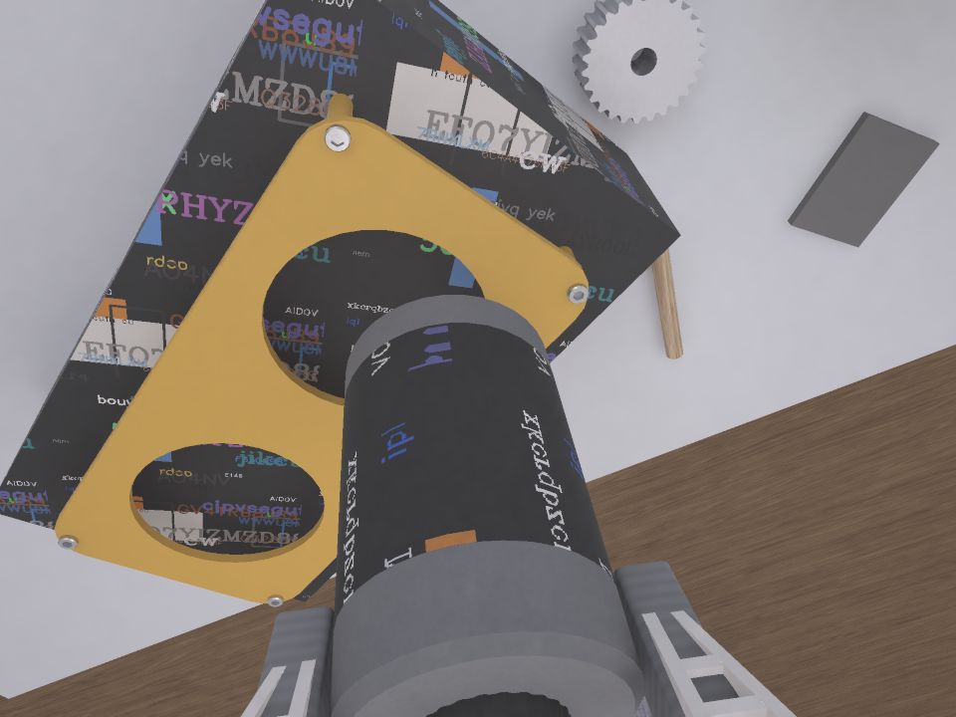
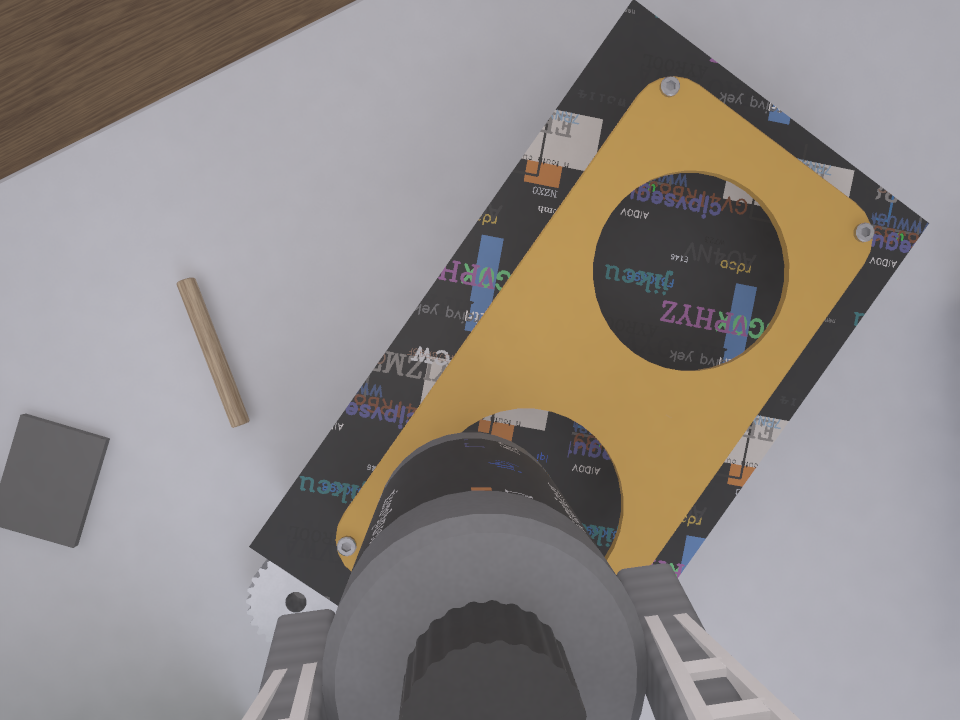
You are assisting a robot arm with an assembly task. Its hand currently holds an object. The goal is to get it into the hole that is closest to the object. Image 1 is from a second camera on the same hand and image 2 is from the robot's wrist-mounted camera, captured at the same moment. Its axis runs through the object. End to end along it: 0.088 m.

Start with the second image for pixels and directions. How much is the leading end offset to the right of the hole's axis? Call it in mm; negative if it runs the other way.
-15.3

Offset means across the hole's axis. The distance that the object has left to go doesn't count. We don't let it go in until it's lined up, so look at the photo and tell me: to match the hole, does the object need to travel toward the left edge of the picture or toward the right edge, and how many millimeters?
Toward the right edge, 15.3 mm

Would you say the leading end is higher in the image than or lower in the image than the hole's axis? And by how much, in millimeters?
higher, 0.7 mm

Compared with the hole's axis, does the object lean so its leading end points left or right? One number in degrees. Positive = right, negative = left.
0
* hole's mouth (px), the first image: [377, 328]
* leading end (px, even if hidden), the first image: [447, 372]
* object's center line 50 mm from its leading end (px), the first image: [471, 566]
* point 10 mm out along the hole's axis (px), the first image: [377, 355]
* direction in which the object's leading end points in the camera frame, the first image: [-0.12, -0.63, 0.76]
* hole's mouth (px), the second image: [525, 507]
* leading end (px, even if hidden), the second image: [469, 522]
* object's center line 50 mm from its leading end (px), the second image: [478, 603]
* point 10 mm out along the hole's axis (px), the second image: [529, 517]
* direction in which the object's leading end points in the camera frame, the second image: [-0.05, -0.05, 1.00]
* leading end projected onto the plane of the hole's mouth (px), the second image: [467, 505]
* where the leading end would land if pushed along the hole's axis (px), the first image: [442, 329]

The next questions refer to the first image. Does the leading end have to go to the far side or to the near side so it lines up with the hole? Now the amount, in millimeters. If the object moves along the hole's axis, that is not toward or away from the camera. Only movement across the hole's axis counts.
near side, 1.3 mm

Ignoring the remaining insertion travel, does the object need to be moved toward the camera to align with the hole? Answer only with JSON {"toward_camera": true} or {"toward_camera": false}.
{"toward_camera": true}
